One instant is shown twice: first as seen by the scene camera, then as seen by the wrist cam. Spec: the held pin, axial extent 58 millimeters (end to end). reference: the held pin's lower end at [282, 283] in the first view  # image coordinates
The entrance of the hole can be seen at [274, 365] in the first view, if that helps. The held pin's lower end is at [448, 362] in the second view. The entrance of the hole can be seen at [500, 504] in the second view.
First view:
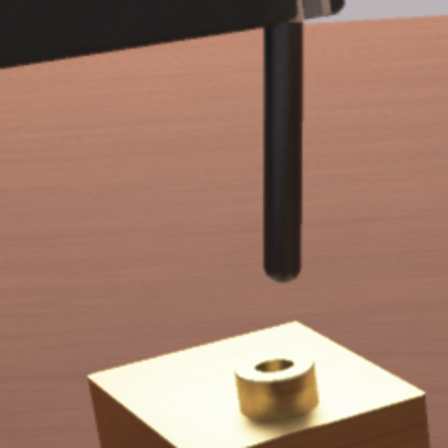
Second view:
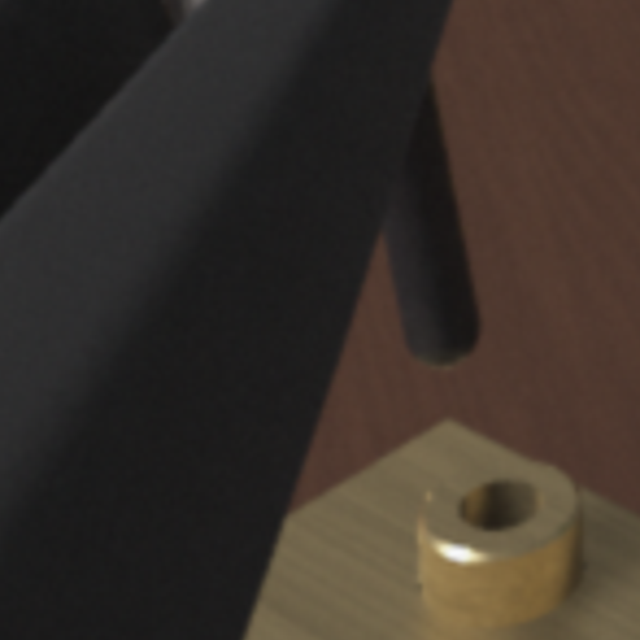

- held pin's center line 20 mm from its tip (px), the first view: [283, 147]
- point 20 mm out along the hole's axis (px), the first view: [256, 236]
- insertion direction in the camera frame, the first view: [0.05, 0.92, 0.40]
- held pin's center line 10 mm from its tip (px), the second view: [424, 241]
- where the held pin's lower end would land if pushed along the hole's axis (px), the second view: [455, 496]
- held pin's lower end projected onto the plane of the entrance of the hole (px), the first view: [292, 357]
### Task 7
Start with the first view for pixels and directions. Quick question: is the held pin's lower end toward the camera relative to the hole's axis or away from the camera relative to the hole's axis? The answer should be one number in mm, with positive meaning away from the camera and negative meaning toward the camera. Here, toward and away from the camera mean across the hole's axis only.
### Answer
3
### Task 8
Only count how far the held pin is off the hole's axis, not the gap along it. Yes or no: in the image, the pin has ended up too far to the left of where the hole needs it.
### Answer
No
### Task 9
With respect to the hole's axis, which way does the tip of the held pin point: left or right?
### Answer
left
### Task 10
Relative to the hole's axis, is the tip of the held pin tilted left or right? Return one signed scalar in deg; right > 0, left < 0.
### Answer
-8
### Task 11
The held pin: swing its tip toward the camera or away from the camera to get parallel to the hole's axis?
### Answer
away
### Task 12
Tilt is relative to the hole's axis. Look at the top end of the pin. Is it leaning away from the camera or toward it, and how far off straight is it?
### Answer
Away from the camera, 5 degrees
